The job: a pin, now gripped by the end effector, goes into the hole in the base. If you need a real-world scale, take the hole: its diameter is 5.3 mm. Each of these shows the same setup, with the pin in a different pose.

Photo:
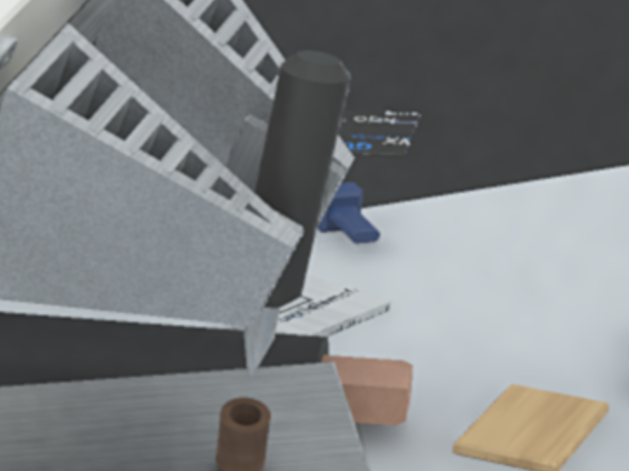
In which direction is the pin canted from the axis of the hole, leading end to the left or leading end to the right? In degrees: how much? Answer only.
Left, 4.9°

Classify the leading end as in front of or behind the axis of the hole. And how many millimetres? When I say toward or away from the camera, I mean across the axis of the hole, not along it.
In front, 2 mm

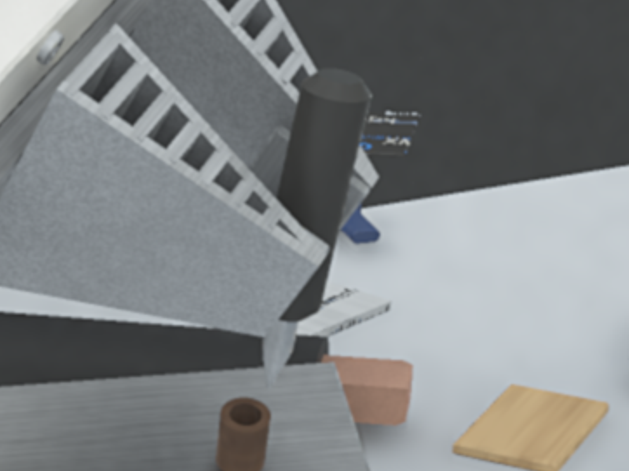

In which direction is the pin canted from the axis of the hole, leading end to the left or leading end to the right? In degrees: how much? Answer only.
Left, 5.1°

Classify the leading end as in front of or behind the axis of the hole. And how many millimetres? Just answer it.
In front, 1 mm

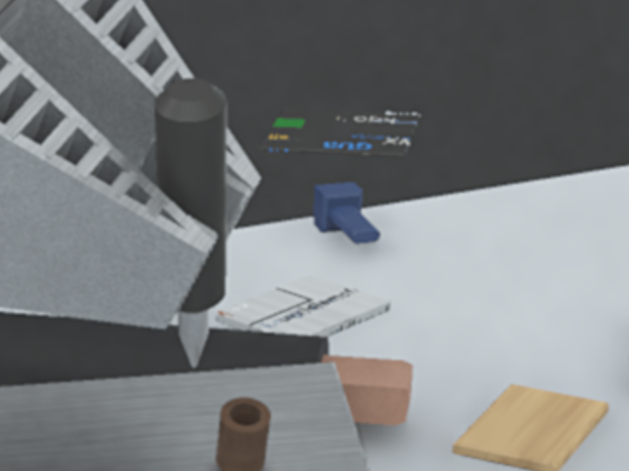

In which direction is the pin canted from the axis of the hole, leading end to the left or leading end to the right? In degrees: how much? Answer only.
Right, 4.5°

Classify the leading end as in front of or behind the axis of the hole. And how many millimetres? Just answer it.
Behind, 3 mm

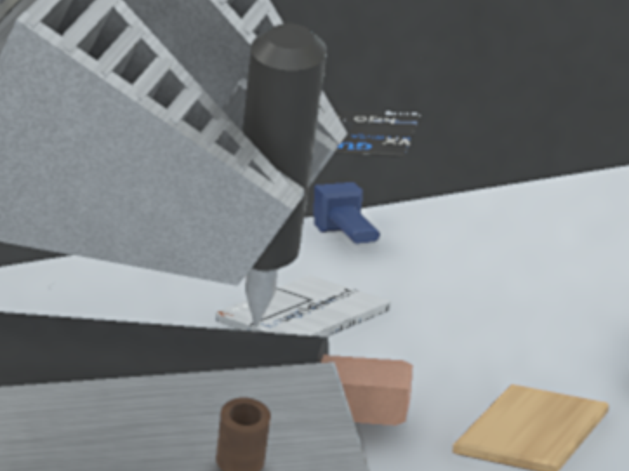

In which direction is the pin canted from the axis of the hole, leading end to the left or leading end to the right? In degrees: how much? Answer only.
0.0°

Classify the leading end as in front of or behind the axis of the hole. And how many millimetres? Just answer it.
0 mm
